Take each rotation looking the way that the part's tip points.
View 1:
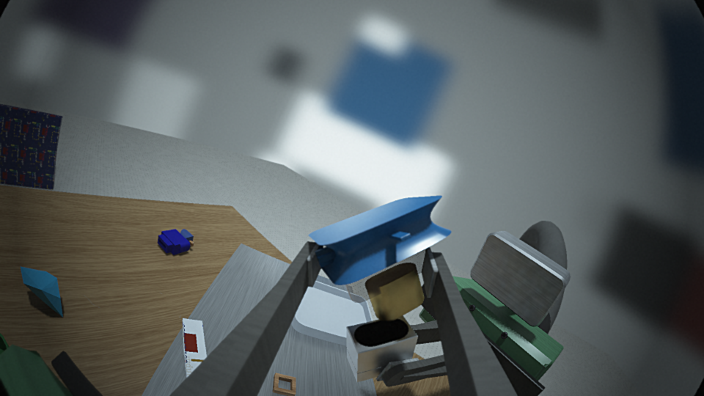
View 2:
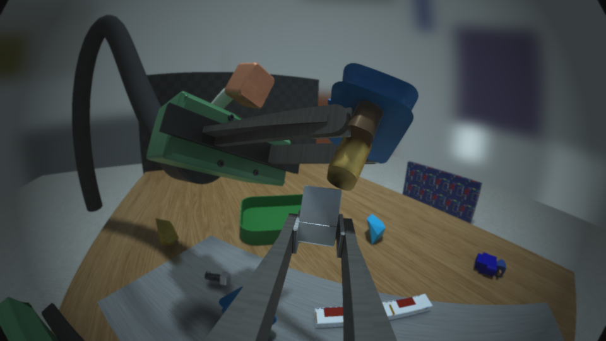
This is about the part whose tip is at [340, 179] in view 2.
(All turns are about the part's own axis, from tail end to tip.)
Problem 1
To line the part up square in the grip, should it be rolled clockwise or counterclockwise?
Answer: Clockwise
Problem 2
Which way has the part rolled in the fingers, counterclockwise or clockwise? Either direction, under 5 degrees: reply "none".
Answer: Counterclockwise
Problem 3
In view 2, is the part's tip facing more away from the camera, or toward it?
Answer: Toward
